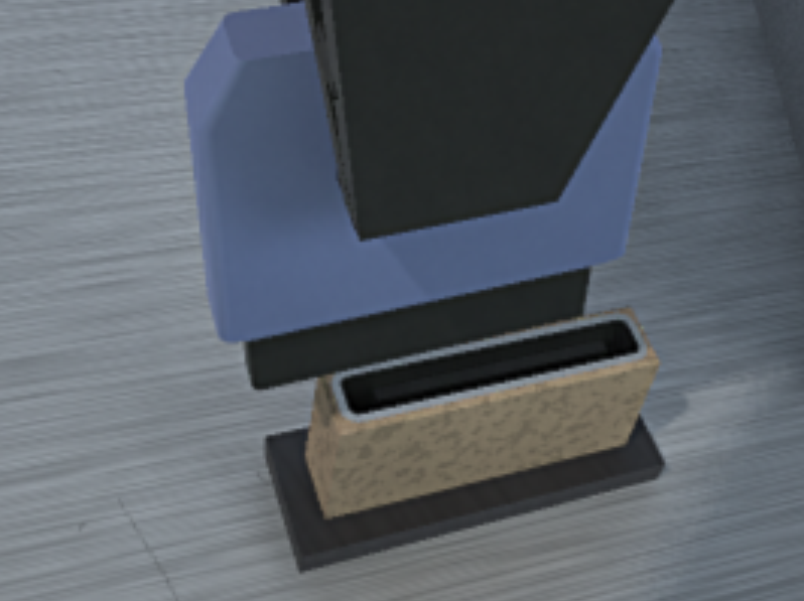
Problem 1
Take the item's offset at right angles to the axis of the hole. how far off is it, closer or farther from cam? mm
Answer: closer, 8.1 mm
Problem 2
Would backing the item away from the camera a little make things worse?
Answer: No
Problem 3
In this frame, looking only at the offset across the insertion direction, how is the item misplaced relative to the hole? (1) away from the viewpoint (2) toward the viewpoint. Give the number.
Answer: 2
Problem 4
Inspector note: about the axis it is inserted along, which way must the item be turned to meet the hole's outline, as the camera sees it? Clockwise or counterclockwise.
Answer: counterclockwise
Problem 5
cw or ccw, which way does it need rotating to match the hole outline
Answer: ccw
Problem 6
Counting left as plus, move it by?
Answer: -8.4 mm
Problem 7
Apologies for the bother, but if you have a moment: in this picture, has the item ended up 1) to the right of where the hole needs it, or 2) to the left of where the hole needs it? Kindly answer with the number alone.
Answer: 2
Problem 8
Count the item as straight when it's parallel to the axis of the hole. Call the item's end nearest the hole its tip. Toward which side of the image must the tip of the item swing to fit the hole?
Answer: Left
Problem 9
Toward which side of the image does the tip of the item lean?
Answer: Right
